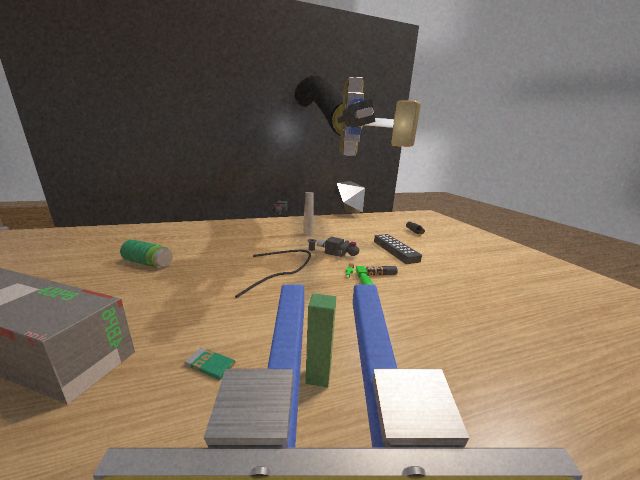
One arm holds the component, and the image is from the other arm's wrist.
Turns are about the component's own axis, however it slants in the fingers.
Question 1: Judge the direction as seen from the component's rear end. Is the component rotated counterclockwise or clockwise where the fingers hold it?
clockwise
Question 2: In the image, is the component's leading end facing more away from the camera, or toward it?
toward
